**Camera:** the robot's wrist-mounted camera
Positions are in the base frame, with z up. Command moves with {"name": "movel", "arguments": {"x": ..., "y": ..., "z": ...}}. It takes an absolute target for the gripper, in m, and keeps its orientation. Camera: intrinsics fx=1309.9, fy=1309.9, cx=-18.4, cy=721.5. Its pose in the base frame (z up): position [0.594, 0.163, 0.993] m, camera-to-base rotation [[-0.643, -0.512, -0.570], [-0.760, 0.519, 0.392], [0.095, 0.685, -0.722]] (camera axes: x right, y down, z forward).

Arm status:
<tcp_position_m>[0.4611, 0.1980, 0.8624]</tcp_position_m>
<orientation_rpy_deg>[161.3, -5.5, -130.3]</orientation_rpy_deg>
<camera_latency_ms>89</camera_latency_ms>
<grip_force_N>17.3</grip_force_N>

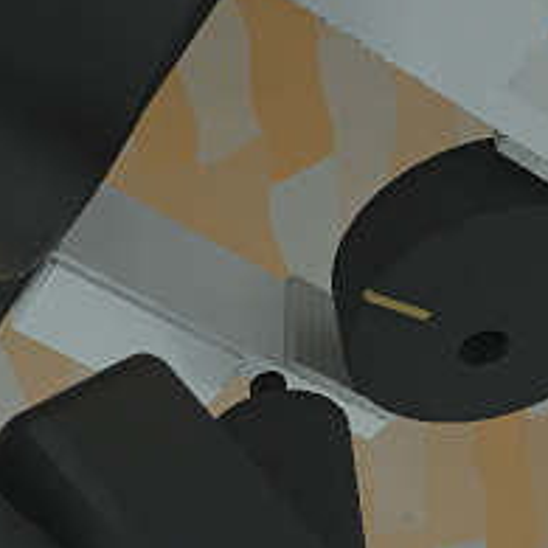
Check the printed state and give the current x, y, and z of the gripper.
[0.4611, 0.1980, 0.8624]

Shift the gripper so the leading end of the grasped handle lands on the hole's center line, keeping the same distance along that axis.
{"name": "movel", "arguments": {"x": 0.4455, "y": 0.1689, "z": 0.8676}}
